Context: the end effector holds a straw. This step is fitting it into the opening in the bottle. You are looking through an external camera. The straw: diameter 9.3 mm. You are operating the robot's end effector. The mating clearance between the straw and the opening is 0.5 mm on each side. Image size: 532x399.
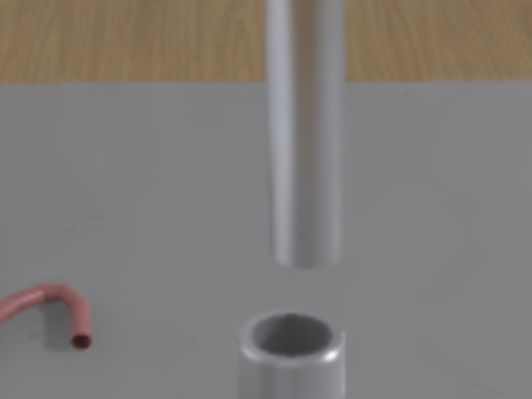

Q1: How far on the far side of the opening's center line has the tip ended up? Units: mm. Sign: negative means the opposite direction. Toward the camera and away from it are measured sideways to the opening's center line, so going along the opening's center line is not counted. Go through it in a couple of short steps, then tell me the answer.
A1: Tip at [307, 251], opening at [291, 335]
Gap along the axis ≈ 12.0 mm
Pushed straight in, it lands at [306, 334]
Its miss has a component of 1.1 px away from the camera
Scale that way ≈ 4.16 px/mm
Offset = 1.1 / 4.16 = 0.3 mm
=> 0.3
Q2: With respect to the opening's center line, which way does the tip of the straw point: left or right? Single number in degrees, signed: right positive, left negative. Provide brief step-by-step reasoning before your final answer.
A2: Tip at [307, 251]
30 mm back along its center line: [304, 18]
If it were straight, that would be at [311, 21]
The difference has a component of 7.0 px left
At about 8.75 px/mm, that's 7.0 / 8.75 = 0.8 mm
Its top leans asin(0.8 / 30) = 2° that way, so its tip points right
=> 2
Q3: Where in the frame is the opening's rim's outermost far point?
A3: [291, 314]
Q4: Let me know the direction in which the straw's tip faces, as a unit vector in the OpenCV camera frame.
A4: [-0.02, 0.89, 0.46]
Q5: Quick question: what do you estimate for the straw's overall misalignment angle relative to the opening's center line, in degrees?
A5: 2
